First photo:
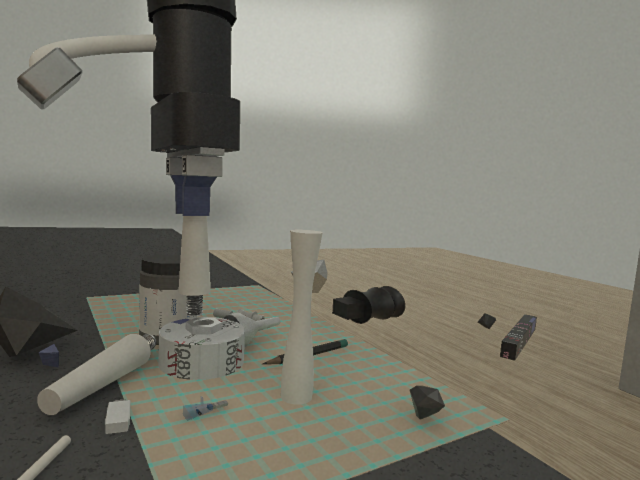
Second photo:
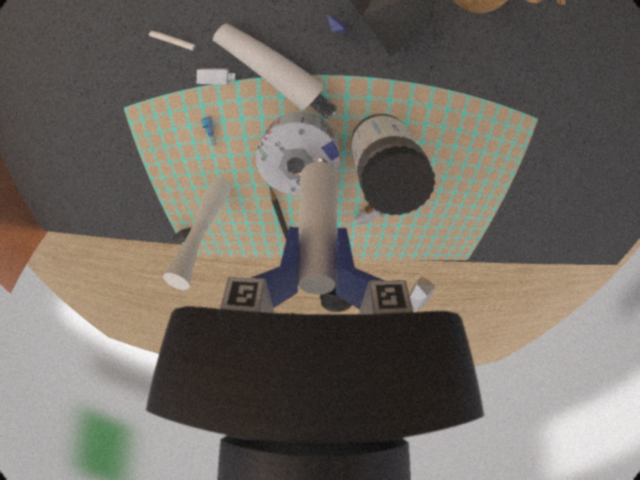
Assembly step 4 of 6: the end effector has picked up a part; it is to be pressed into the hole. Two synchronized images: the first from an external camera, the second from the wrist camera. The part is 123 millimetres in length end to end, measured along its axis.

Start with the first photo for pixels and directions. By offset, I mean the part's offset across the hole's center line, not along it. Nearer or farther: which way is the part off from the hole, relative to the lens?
Farther
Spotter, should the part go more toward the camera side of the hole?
Yes
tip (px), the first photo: [194, 314]
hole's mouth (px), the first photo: [203, 322]
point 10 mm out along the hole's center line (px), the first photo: [204, 311]
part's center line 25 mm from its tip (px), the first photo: [194, 289]
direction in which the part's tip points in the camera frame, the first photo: [-0.04, 0.99, 0.12]
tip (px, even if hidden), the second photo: [319, 164]
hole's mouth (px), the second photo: [295, 166]
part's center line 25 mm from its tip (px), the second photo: [318, 179]
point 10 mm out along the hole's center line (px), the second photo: [294, 171]
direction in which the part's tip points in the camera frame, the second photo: [0.01, -0.72, 0.70]
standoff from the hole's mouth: 0.1 cm
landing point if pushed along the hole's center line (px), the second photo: [319, 163]
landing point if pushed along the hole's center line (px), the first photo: [194, 316]
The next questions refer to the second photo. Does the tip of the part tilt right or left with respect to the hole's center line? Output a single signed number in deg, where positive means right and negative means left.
-0.6
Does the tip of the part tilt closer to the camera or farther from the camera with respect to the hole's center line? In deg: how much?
1.3 deg farther
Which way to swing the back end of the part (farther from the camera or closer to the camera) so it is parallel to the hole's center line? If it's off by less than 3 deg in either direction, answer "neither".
neither
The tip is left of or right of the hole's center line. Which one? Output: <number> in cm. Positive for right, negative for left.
2.0
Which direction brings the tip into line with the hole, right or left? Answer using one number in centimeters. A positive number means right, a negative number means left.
-2.0
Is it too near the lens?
Yes
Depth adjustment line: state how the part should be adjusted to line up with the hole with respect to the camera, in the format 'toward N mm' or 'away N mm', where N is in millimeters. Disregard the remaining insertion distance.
away 5 mm
